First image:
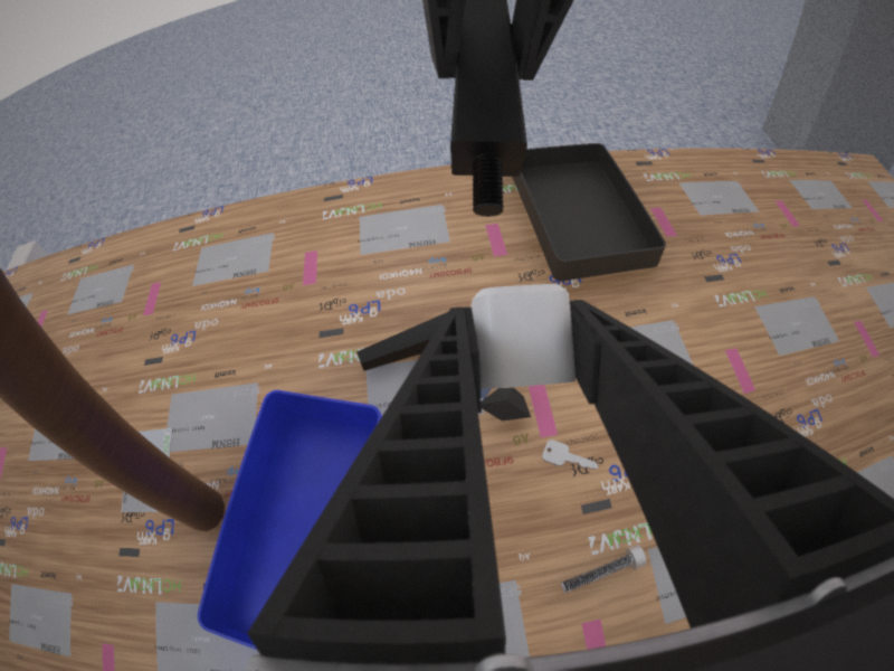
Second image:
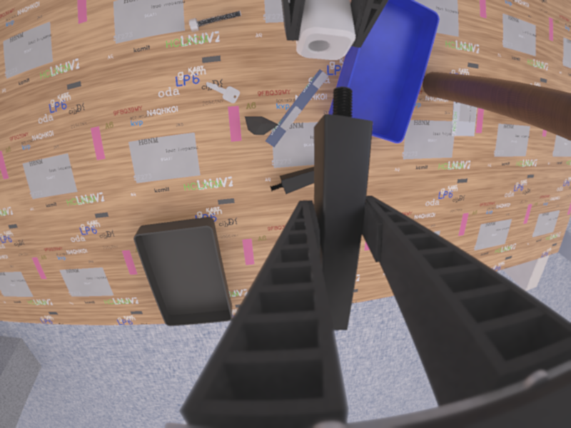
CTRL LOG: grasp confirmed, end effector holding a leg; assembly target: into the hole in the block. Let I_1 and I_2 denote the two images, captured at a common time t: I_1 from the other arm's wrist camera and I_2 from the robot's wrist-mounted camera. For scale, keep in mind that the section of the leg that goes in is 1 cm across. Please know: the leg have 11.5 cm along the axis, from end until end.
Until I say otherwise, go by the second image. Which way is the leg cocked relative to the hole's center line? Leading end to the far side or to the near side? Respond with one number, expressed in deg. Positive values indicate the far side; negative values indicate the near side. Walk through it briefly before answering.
If it were straight, the leg would be seen about 64° from end-on
It's seen about 66° from end-on
Its back end leans 66 - 64 = 2° to the far side, so its leading end points to the near side
Answer: -2
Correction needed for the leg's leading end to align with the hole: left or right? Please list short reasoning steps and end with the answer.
Leading end at x=342, y=90, hole at x=319, y=47
Gap along the axis ≈ 25.9 mm
Pushed straight in, it lands at x=338, y=47
Its miss has a component of 19.4 px right
Scale that way ≈ 1.9 px/mm
Offset = 19.4 / 1.9 = 10.2 mm
Answer: left
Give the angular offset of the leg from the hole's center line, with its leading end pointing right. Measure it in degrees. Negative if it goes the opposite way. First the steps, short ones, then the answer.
Leading end at x=342, y=90
50 mm back along its center line: x=339, y=189
If it were straight, that would be at x=349, y=188
The difference has a component of 9.9 px left
At about 2.14 px/mm, that's 9.9 / 2.14 = 4.6 mm
Its back end leans asin(4.6 / 50) = 5° that way, so its leading end points right
Answer: 5
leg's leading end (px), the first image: x=488, y=211
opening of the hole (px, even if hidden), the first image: x=528, y=292
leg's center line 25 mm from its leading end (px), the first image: x=487, y=142
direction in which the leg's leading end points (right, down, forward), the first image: [-0.02, 0.99, -0.14]
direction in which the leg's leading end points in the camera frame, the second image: [0.06, -1.00, 0.02]
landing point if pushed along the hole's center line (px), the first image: x=495, y=293
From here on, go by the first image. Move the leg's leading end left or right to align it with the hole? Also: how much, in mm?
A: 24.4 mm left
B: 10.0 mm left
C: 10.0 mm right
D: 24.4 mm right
C
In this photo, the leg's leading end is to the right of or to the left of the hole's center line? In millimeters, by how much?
10.0 mm left
